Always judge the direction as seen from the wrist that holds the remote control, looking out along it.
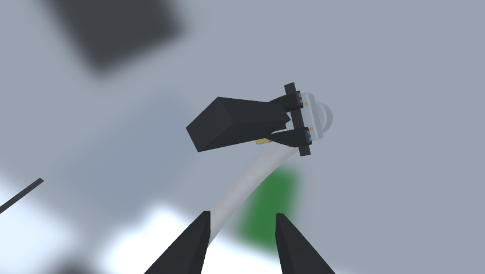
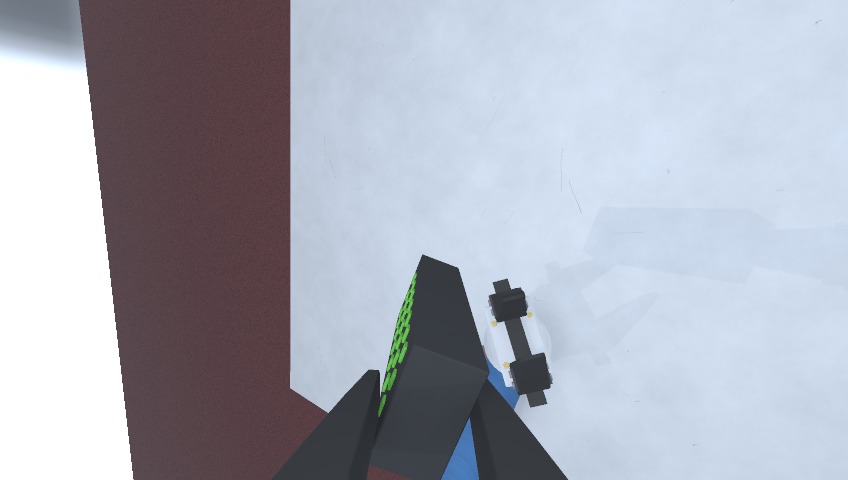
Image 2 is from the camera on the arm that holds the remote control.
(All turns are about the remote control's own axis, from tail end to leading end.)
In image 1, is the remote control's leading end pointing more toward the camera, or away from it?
toward

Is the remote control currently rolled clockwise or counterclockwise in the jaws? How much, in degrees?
clockwise, 20°
